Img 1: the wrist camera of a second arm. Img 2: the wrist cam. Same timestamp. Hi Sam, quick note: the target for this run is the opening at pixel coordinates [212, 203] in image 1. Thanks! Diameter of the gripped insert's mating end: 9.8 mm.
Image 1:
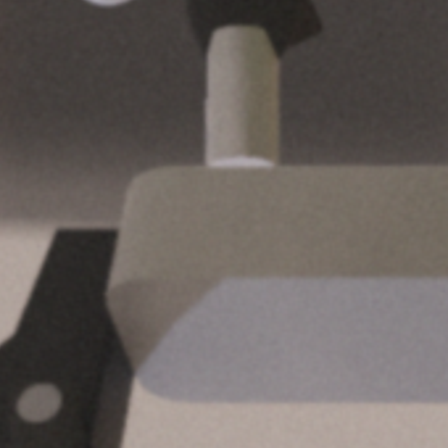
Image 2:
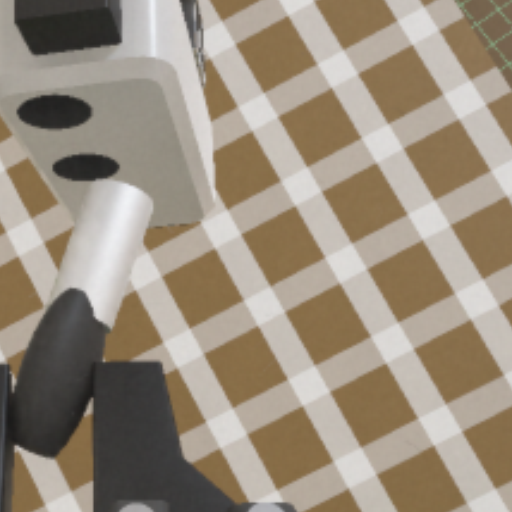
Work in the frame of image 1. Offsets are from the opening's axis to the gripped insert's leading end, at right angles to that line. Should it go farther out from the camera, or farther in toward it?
Farther in toward the camera, 9.0 mm.
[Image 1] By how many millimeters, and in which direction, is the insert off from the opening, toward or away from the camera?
9.0 mm away from the camera
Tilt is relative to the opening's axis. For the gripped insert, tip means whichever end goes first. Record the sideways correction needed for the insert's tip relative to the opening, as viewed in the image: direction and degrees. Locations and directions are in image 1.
Left, 7°
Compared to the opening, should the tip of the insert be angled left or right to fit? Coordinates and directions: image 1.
Left.
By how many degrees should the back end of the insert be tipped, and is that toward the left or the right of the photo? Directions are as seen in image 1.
7°, toward the right.
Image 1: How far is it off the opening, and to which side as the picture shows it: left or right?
3.3 mm to the right
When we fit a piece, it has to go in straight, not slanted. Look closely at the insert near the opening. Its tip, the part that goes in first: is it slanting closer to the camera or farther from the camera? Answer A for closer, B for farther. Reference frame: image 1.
B
